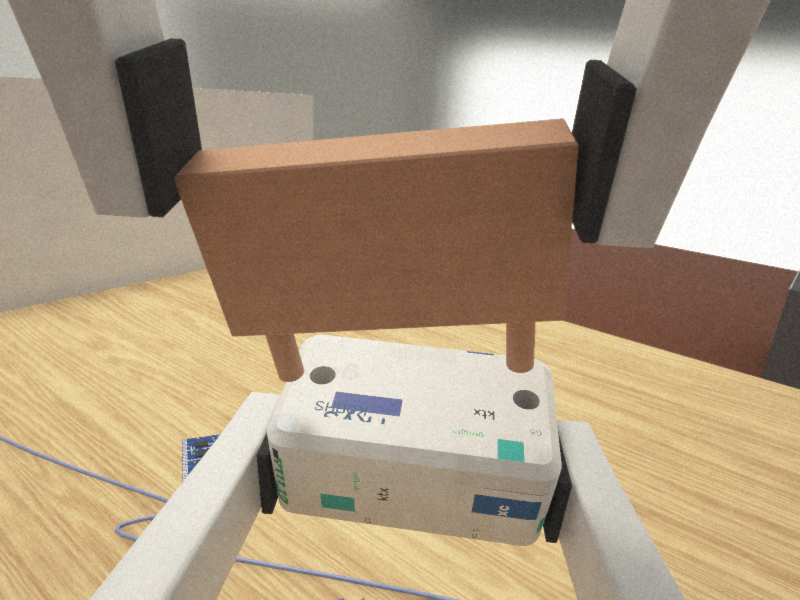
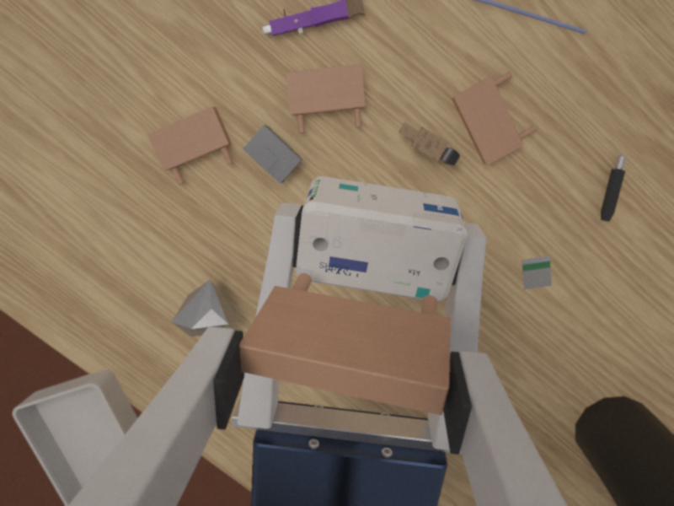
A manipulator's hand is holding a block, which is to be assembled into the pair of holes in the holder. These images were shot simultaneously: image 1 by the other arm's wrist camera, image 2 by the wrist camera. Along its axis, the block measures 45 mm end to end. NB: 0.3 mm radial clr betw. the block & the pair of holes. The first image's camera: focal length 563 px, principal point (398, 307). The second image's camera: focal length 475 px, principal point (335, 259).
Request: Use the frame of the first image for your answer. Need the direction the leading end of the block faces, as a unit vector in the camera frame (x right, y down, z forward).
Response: [0.11, 0.80, 0.59]
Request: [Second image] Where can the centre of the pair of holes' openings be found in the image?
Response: (380, 254)
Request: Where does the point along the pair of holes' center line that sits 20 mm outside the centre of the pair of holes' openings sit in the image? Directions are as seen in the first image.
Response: (428, 315)
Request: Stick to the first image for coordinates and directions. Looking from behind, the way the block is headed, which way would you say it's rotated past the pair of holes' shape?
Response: Counterclockwise.
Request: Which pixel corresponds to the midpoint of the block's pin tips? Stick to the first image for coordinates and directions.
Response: (403, 370)
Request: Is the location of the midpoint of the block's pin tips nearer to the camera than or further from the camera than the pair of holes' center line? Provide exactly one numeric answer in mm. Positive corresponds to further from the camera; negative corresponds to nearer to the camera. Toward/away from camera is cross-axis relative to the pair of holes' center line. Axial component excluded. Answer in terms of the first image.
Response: -7.7
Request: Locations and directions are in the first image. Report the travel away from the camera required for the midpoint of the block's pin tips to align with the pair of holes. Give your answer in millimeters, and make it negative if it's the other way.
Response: +7.7
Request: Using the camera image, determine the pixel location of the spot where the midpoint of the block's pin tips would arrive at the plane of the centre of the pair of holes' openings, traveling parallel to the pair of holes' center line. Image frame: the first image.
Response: (401, 412)
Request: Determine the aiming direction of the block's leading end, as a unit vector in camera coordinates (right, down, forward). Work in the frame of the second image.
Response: [0.22, -0.50, 0.84]
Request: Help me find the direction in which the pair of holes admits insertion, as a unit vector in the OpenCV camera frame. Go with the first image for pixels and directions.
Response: [-0.03, 0.79, 0.61]
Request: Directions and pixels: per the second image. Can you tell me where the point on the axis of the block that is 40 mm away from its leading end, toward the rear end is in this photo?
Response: (342, 367)
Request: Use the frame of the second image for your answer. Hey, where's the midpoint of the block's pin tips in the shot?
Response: (366, 289)
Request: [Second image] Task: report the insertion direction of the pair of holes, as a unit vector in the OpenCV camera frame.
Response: [0.09, -0.53, 0.84]
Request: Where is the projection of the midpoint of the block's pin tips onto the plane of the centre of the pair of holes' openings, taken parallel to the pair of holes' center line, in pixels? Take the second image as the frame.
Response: (367, 270)
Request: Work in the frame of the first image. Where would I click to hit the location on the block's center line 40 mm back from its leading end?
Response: (375, 179)
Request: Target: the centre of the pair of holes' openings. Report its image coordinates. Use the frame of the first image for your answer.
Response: (422, 387)
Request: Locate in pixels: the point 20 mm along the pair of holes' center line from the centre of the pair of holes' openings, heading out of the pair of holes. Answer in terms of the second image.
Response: (380, 285)
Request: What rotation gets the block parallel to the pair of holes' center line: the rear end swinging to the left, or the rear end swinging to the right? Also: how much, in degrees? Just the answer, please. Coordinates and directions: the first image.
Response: Right, 8.0 degrees
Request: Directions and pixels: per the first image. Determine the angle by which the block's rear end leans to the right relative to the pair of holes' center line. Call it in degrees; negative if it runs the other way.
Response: -8.0
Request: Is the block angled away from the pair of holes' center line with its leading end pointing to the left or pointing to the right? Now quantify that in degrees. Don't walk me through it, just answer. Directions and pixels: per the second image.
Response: Right, 8.0 degrees
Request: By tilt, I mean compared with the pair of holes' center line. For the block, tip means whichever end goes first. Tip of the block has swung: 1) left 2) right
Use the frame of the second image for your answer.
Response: 2
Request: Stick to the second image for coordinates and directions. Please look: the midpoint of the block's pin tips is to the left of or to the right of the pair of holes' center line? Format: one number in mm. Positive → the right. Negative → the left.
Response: -4.8
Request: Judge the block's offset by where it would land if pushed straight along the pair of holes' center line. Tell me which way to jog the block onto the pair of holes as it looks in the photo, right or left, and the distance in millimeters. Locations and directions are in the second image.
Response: Right, 4.8 millimeters
